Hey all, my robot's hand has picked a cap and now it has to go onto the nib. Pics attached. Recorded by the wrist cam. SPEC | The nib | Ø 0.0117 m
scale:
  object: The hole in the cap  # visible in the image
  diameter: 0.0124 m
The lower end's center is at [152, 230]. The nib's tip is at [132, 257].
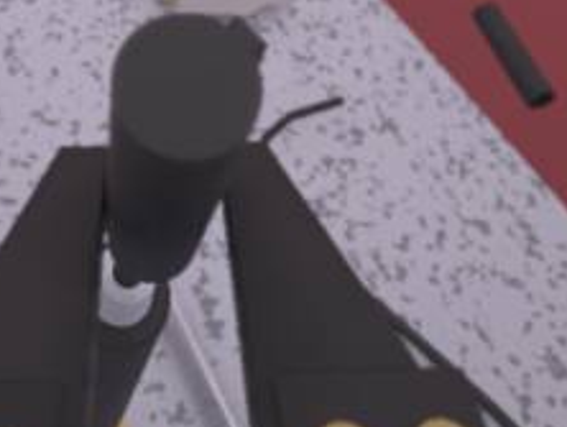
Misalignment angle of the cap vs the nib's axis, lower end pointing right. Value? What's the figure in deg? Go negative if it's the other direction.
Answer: 2
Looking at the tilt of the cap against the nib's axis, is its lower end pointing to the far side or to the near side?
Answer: Far side
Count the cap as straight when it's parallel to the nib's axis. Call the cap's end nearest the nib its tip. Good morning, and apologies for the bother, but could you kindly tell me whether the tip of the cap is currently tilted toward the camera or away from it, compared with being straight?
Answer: Away
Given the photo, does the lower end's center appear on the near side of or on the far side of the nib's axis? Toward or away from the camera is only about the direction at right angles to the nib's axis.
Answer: Near side
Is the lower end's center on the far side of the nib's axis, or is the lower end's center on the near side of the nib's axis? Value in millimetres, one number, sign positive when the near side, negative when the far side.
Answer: 5.4
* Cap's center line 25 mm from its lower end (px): [164, 179]
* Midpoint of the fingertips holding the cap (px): [163, 156]
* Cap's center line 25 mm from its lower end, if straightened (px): [186, 137]
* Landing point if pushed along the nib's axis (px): [130, 292]
